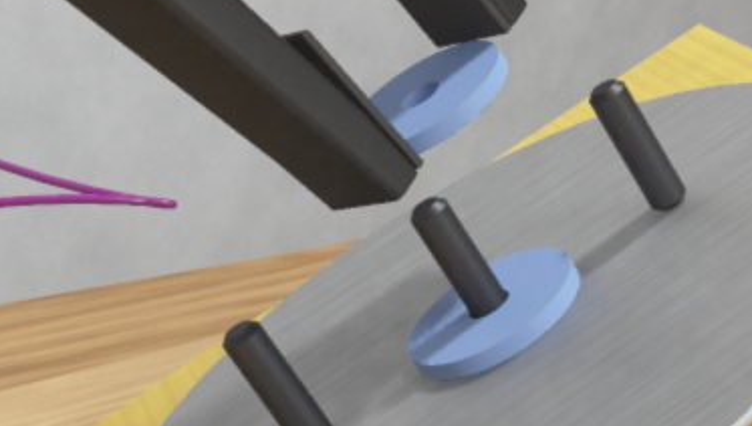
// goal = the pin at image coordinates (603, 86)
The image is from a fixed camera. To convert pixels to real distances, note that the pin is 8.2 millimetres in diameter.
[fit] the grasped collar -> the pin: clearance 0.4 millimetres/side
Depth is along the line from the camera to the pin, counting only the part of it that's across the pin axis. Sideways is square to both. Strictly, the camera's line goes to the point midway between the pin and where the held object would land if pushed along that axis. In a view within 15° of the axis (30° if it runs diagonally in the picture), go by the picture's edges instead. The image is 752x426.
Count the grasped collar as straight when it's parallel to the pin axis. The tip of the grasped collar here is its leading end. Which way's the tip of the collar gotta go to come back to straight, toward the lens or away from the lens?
Toward
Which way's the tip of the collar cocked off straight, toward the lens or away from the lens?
Away
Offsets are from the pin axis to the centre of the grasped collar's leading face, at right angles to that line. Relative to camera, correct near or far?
Near
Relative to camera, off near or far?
Far
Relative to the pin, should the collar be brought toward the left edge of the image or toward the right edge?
It should be brought toward the right edge.
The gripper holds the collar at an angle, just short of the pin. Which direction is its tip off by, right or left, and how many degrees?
Right, 2 degrees
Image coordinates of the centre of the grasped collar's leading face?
(431, 111)
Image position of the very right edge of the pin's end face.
(615, 79)
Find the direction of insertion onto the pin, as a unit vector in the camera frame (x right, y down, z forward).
[0.43, 0.80, 0.42]
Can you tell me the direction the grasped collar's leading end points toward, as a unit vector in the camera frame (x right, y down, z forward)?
[0.45, 0.77, 0.46]
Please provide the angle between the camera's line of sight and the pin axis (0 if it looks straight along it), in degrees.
70°
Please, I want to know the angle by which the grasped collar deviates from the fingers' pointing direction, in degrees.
7°
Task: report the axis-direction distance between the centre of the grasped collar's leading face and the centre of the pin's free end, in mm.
7.2 mm
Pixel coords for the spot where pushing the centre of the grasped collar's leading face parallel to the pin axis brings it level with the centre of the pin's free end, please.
(449, 139)
